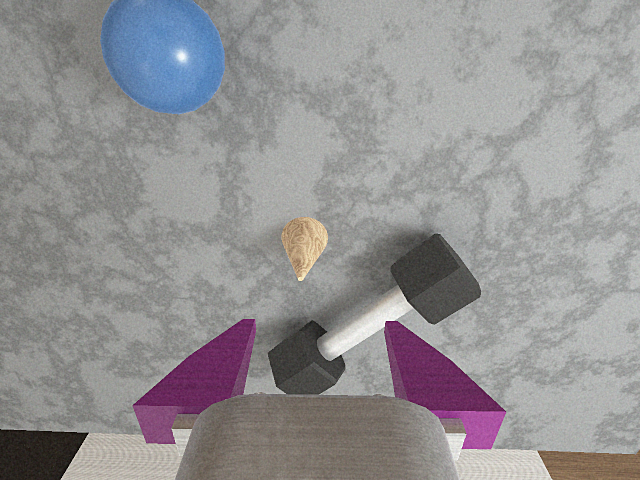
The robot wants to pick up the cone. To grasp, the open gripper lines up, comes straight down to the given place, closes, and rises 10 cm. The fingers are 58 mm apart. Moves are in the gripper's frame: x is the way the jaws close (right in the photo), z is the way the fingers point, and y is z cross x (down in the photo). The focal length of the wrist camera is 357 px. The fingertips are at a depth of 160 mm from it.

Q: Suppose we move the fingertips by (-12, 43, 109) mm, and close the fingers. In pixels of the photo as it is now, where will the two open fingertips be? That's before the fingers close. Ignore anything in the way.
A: (267, 269) and (342, 270)

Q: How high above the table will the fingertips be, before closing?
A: 46 mm

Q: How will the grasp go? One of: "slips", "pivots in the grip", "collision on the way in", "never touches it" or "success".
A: success

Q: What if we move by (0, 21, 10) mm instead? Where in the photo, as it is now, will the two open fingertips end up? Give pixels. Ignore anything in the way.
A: (262, 341) and (377, 342)

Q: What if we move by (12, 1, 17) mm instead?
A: (286, 301) and (404, 302)

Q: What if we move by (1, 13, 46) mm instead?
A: (273, 285) and (373, 287)

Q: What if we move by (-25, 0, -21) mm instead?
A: (183, 359) and (329, 361)
